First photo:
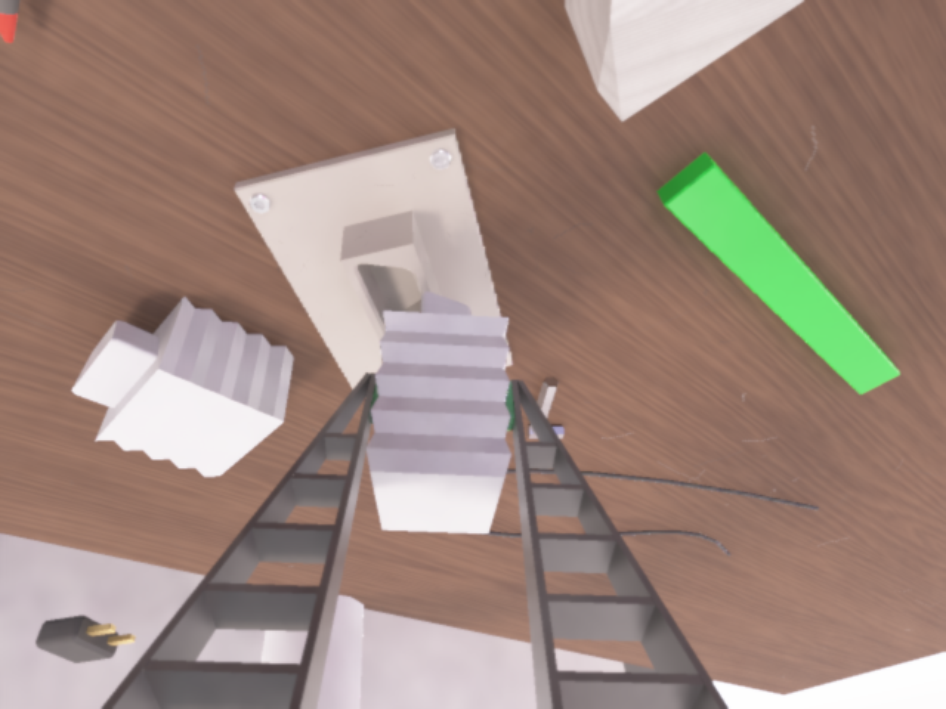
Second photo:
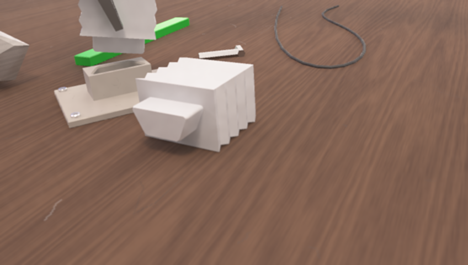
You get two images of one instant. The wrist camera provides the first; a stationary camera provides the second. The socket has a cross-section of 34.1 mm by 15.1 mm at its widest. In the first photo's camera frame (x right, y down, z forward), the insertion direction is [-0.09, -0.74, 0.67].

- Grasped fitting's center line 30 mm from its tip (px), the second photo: (118, 5)
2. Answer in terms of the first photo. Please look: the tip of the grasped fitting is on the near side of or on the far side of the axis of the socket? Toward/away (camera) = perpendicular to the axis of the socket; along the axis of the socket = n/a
Far side
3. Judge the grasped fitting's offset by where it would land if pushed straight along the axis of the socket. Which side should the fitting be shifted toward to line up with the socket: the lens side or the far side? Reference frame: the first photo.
the lens side
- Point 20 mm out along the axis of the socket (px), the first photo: (398, 349)
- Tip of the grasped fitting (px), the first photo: (446, 325)
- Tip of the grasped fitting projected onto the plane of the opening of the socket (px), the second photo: (121, 59)
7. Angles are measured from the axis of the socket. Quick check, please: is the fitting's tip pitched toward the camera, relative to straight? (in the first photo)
Yes
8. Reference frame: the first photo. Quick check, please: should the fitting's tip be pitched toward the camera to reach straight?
No
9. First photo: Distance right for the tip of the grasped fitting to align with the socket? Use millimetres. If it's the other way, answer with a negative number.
-14.5
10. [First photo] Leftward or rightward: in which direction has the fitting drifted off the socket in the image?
Rightward
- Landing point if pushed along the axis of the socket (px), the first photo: (444, 308)
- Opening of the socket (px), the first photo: (398, 302)
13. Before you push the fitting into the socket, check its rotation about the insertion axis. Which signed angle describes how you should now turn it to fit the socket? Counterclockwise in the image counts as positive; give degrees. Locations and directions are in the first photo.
+16°
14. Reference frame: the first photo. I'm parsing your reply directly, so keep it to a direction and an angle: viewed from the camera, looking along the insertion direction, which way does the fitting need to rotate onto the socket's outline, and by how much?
counterclockwise 16°
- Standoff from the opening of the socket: 7.5 mm
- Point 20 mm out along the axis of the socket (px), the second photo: (110, 36)
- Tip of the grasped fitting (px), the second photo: (119, 49)
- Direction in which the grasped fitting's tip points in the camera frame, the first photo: [0.02, -0.84, 0.55]
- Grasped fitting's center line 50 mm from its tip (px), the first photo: (437, 479)
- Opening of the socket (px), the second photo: (116, 66)
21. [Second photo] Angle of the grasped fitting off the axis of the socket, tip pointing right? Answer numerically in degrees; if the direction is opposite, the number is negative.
-9
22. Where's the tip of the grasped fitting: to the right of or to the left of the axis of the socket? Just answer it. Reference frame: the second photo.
Right
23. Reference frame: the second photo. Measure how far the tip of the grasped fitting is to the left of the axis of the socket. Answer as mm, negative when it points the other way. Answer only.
-3.8
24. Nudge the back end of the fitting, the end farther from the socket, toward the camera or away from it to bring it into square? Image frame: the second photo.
Away from it
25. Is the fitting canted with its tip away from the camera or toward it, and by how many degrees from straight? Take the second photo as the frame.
Tip away from the camera, 6°
